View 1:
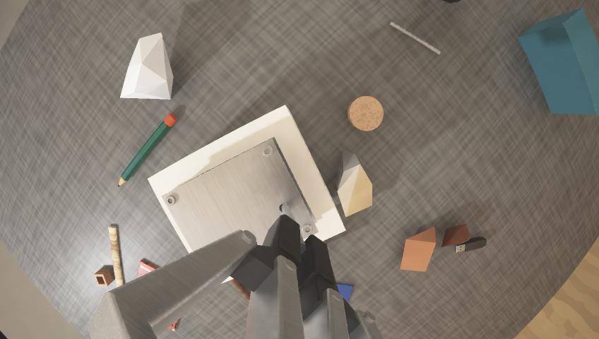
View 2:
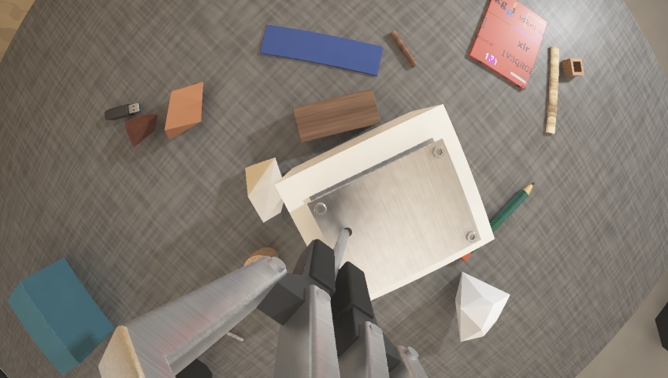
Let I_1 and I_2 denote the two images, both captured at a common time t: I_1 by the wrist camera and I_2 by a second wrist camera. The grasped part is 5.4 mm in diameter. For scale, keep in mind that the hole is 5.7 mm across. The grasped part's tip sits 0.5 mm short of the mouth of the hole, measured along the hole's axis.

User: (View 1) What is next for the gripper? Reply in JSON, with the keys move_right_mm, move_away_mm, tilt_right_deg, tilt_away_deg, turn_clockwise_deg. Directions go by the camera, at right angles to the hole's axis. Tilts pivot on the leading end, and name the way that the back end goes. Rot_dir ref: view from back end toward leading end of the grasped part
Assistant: {"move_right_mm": -1.3, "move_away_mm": 0.9, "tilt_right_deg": -8, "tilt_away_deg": 1, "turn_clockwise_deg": 0}
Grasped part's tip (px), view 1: x=285, y=207
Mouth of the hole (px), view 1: x=283, y=208
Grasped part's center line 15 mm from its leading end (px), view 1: x=288, y=215
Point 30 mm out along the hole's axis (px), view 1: x=281, y=224
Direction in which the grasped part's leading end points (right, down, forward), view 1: [-0.15, -0.17, 0.97]
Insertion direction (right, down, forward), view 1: [-0.01, -0.17, 0.99]
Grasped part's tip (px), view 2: x=344, y=233
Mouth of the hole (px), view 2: x=347, y=232
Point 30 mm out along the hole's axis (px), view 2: x=349, y=251
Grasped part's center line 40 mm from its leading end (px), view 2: x=335, y=259
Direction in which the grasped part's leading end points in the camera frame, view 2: [0.13, -0.16, 0.98]
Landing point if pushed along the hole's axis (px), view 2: x=344, y=233
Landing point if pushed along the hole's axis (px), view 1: x=285, y=207
